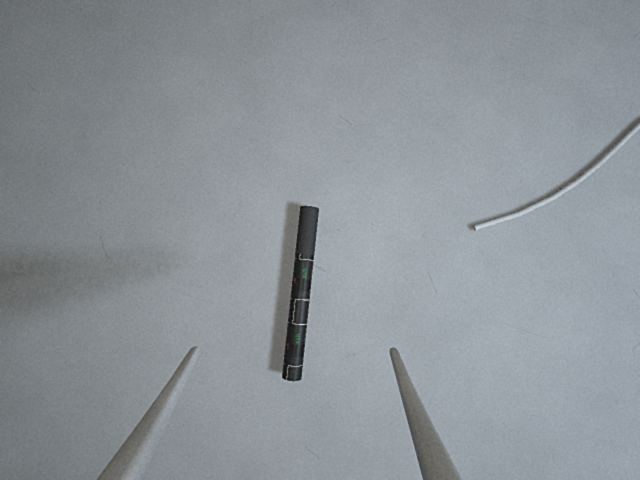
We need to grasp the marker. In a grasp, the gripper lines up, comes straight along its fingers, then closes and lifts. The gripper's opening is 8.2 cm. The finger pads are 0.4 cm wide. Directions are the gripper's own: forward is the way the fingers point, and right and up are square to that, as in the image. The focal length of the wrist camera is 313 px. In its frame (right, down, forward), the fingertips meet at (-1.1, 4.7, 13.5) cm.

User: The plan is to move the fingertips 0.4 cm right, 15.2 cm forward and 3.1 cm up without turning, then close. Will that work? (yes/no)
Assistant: no

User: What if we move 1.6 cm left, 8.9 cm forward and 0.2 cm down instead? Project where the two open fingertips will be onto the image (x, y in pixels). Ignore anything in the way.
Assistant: (222, 257) and (340, 258)

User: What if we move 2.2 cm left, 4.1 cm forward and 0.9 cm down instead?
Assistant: (187, 308) and (333, 309)

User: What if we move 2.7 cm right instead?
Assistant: (261, 349) and (451, 351)

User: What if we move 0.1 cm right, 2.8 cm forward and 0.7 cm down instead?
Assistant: (222, 319) and (379, 320)

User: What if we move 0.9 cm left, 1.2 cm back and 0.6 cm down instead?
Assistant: (170, 382) and (373, 384)

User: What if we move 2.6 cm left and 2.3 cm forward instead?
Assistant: (163, 315) and (328, 316)

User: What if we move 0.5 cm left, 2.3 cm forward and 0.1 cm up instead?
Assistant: (205, 313) and (370, 314)

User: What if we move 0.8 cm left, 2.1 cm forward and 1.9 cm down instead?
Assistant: (204, 347) and (363, 349)
